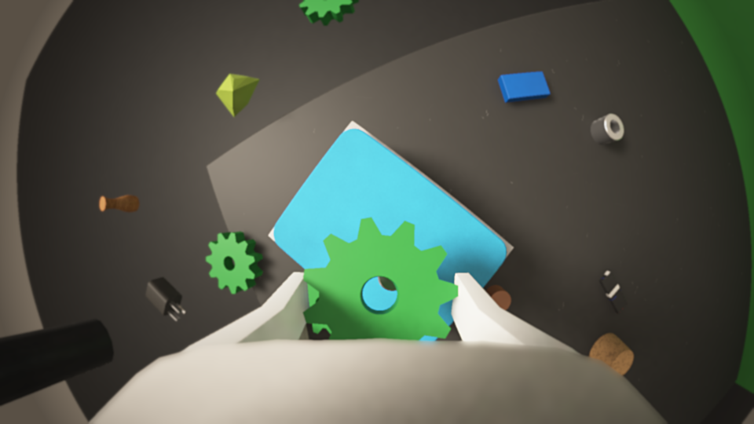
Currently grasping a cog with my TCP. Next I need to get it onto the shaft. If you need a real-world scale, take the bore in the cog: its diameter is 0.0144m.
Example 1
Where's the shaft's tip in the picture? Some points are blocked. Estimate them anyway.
[392, 278]
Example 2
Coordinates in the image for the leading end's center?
[379, 293]
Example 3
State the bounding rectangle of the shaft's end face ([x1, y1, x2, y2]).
[379, 265, 404, 289]
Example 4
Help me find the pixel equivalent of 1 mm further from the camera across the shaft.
2.0
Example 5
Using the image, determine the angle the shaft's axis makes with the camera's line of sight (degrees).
15°
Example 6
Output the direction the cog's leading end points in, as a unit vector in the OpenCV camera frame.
[0.01, 0.24, 0.97]
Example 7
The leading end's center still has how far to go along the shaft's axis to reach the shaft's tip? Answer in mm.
Unclear when looking along the axis: about 14 to 29 mm. A look from the side would help.
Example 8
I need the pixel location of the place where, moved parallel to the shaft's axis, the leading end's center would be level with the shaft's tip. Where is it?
[383, 282]
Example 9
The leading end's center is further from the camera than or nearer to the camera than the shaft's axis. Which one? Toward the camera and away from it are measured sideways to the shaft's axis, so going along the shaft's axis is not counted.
further
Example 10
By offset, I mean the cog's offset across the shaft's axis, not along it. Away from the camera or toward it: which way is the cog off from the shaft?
away
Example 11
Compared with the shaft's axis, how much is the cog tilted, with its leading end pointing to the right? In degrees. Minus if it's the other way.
-1
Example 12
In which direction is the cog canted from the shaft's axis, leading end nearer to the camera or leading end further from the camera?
further
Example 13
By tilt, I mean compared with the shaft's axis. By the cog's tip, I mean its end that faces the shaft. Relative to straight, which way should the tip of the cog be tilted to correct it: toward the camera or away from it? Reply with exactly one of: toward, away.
toward
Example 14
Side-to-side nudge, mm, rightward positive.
3.2 mm
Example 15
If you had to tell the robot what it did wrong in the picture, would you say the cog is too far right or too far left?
I'd say it's too far left.
